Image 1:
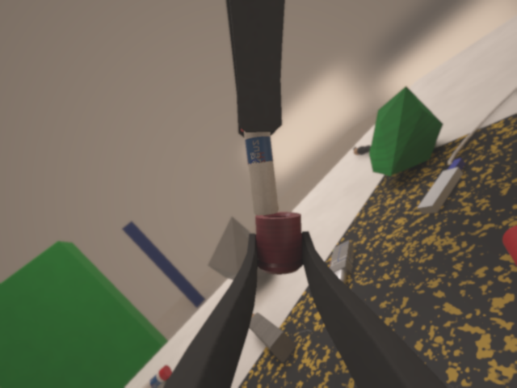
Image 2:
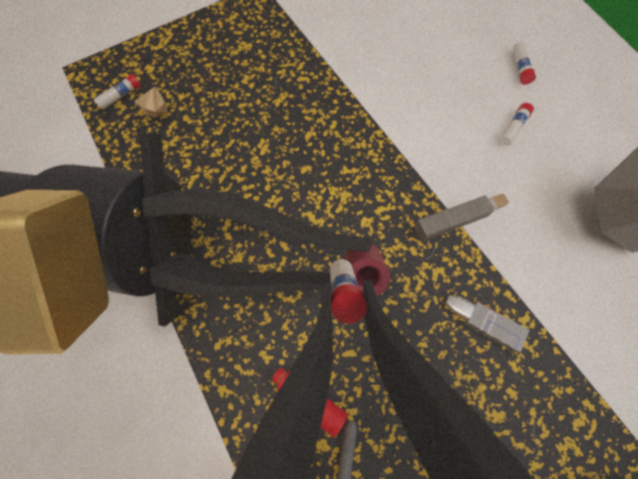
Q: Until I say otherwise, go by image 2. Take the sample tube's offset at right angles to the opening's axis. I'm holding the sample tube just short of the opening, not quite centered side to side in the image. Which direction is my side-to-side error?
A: Leftward.
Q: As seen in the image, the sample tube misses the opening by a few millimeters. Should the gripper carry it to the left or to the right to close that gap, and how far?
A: To the right, 11 mm
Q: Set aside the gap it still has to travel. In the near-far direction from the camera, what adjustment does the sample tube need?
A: Move it farther from the camera.
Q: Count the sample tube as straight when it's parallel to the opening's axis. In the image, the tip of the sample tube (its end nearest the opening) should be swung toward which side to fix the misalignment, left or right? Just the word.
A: right
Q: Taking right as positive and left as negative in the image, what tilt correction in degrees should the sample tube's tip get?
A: 2.0°
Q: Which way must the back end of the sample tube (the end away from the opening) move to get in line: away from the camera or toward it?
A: Away from the camera
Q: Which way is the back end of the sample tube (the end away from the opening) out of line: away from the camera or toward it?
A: Toward it
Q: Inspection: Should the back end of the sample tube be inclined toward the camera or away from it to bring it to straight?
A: The back end should be inclined 3.5° away from the camera.
